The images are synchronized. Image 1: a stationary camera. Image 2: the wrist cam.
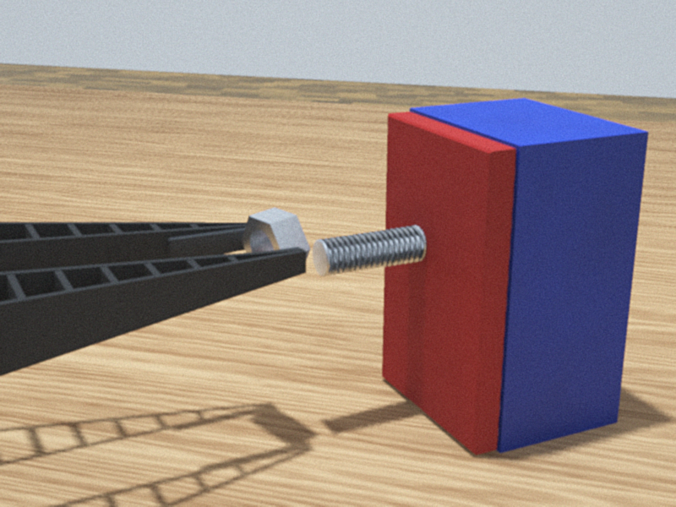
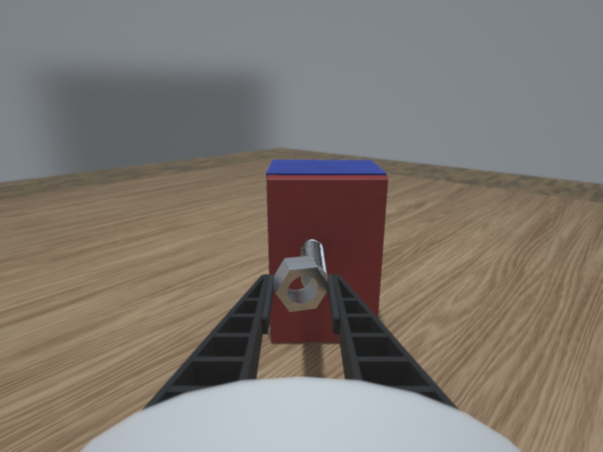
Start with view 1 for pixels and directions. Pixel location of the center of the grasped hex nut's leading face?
x=289, y=240
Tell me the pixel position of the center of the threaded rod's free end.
x=319, y=258
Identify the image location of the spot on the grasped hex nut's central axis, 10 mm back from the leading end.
x=262, y=249
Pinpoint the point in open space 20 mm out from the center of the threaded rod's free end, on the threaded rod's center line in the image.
x=258, y=267
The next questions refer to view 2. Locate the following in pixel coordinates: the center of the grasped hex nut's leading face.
x=297, y=276
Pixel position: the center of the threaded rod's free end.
x=314, y=279
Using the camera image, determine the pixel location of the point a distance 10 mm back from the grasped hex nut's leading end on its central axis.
x=303, y=289
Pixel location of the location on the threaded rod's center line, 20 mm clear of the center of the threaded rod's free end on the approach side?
x=316, y=302
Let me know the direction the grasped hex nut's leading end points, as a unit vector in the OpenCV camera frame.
[-0.24, -0.39, 0.89]
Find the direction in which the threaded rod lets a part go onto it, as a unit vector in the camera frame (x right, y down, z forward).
[0.00, -0.31, 0.95]
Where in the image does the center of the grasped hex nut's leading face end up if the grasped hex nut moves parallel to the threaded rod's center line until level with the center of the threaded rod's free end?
x=297, y=269
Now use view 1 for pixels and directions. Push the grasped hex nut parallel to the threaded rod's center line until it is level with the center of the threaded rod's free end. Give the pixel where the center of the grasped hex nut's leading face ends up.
x=309, y=237
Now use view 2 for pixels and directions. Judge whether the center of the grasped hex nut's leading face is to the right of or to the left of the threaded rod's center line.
left
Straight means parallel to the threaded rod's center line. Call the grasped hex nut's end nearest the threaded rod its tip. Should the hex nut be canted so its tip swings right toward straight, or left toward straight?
Right
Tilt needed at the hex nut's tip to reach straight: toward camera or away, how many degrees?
Away, 6°
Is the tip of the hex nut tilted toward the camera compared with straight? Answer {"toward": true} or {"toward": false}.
{"toward": true}
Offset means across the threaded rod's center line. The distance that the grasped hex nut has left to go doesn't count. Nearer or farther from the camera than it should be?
nearer
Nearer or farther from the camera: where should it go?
farther
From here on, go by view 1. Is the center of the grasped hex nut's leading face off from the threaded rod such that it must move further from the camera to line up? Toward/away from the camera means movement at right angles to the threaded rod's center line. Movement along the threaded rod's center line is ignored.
no
